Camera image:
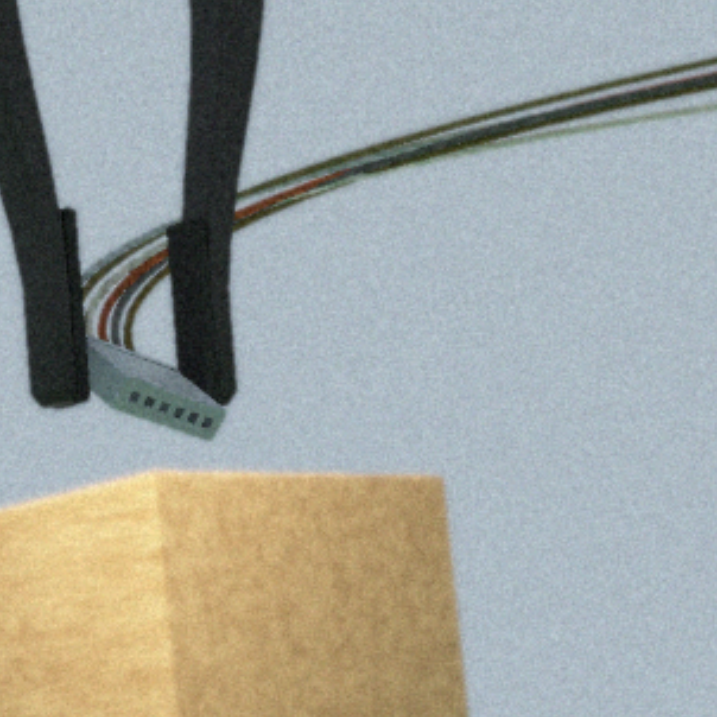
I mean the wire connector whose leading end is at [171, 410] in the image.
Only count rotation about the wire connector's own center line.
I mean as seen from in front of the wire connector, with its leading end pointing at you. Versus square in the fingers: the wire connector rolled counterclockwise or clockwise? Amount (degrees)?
clockwise, 15°
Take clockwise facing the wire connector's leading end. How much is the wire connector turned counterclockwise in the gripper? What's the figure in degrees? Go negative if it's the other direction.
-15
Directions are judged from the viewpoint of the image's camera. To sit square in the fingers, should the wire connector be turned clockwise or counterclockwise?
counterclockwise
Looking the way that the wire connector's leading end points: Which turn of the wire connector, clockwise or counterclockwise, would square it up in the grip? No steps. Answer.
clockwise
